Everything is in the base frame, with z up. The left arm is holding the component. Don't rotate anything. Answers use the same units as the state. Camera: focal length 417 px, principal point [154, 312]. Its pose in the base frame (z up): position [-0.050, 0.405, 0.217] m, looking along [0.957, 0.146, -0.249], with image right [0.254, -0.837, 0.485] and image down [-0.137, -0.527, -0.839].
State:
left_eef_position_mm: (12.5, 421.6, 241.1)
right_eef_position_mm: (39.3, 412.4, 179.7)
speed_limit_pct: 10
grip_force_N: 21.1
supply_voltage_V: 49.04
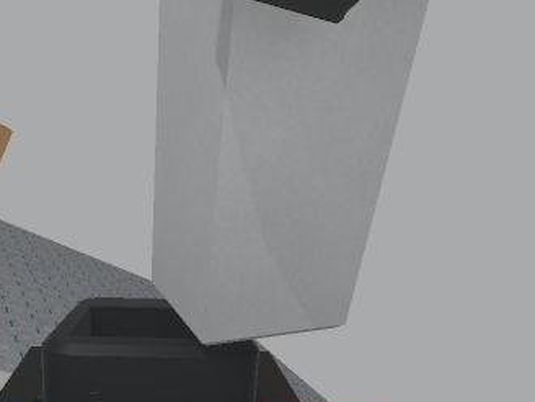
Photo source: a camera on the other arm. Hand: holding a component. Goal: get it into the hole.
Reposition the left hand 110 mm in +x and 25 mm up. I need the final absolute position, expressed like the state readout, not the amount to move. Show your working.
Now at (12.5, 421.6, 241.1)
Move by (110.0, 0.0, 25.0)
x: 12.5 + 110.0 = 122.5
y: 421.6 + 0.0 = 421.6
z: 241.1 + 25.0 = 266.1
=> (122.5, 421.6, 266.1)

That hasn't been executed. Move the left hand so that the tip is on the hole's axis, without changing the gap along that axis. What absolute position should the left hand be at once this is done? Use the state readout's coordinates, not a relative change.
(15.3, 437.5, 233.0)
